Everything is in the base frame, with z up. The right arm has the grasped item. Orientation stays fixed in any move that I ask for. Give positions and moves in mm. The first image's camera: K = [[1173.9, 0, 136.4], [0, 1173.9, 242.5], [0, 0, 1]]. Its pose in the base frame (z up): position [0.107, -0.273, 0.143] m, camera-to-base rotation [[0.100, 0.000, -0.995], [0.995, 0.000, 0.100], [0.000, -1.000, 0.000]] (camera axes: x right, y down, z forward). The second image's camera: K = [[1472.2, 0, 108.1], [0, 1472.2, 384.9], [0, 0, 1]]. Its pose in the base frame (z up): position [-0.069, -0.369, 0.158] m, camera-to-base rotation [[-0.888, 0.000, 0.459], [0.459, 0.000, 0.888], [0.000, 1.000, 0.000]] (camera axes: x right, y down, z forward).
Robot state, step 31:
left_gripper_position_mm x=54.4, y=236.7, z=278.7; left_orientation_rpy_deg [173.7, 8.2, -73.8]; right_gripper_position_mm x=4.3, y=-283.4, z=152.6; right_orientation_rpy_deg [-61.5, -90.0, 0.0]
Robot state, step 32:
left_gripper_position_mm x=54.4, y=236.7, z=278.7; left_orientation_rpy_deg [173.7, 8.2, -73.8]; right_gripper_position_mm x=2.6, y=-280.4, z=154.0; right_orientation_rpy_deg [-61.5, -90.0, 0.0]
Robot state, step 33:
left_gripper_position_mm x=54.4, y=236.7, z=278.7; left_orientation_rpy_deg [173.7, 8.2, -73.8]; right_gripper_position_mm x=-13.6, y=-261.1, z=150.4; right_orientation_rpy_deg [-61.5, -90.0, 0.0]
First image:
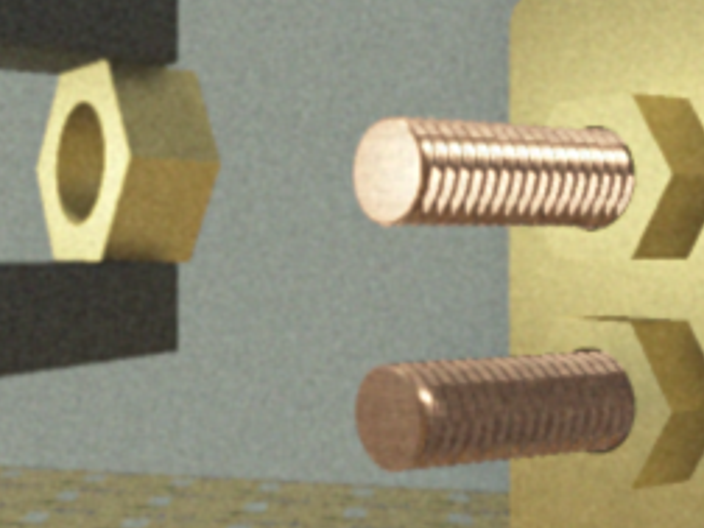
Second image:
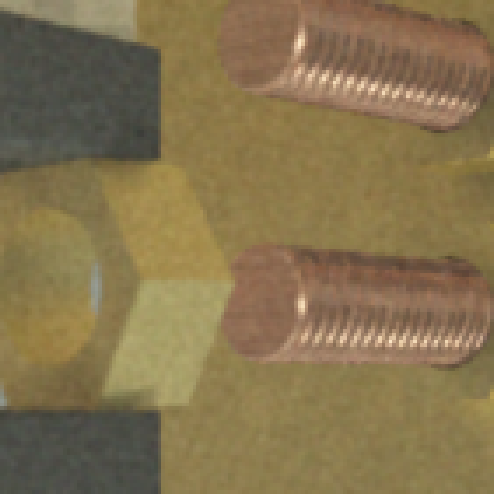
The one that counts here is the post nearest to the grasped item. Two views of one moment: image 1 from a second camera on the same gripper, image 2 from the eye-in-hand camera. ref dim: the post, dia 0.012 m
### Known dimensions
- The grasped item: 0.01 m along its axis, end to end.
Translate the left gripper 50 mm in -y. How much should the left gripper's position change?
x=0.0, y=-50.0, z=0.0
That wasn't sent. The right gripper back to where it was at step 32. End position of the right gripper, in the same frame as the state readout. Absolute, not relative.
x=2.6, y=-280.4, z=154.0
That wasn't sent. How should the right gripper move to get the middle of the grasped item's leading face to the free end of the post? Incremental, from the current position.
x=-1.1, y=23.7, z=0.1
